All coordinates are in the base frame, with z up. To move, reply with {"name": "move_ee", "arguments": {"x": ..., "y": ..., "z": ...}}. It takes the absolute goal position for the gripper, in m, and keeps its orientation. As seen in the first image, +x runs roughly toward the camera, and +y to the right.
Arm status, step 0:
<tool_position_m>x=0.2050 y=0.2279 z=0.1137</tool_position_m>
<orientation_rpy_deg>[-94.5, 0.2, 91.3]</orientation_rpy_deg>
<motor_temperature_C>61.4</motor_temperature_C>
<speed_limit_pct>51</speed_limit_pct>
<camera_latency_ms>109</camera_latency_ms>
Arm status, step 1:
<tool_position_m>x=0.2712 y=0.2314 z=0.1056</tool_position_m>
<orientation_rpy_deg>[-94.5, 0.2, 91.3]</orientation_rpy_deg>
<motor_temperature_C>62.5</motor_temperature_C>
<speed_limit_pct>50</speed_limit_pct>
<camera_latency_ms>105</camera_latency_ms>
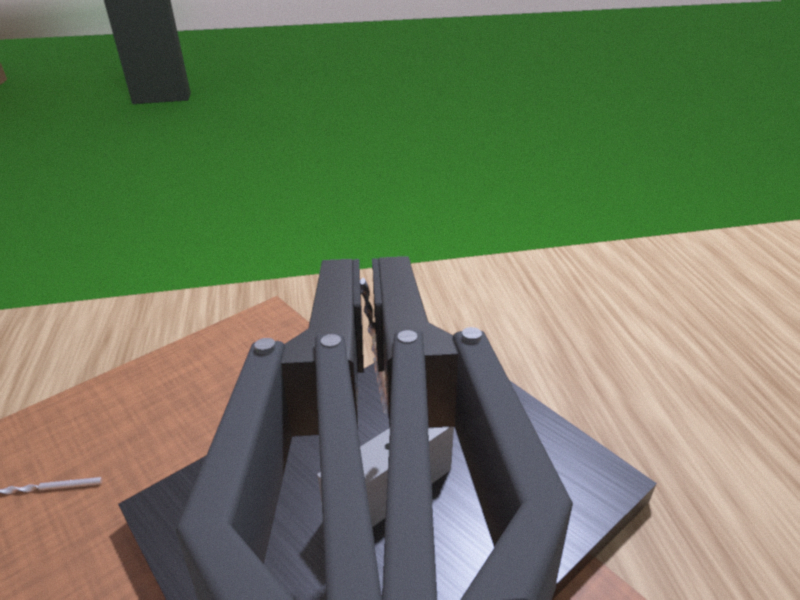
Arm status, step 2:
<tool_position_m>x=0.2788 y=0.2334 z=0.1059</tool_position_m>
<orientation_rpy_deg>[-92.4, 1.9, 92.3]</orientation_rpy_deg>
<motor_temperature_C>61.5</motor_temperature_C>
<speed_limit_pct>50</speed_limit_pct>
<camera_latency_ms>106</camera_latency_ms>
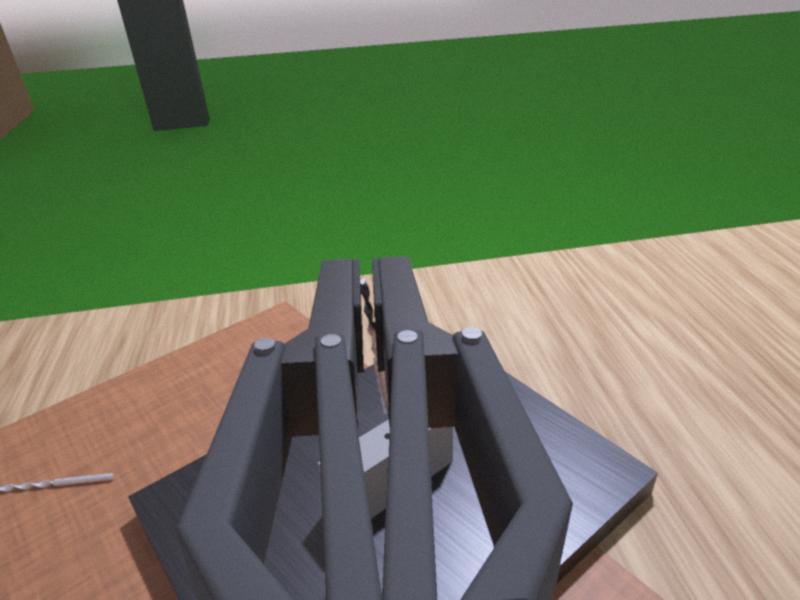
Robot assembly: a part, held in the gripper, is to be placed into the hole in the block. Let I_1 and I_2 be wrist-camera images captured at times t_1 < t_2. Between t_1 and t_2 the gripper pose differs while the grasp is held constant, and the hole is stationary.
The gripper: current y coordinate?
0.2334 m

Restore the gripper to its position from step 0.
{"name": "move_ee", "arguments": {"x": 0.2050, "y": 0.2279, "z": 0.1137}}

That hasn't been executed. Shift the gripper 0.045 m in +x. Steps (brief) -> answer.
Now at x=0.2788 y=0.2334 z=0.1059
Move by x=0.0450 y=0.0000 z=0.0000
x: 0.2788 + 0.0450 = 0.3238
y: 0.2334 + 0.0000 = 0.2334
z: 0.1059 + 0.0000 = 0.1059
=> {"name": "move_ee", "arguments": {"x": 0.3238, "y": 0.2334, "z": 0.1059}}
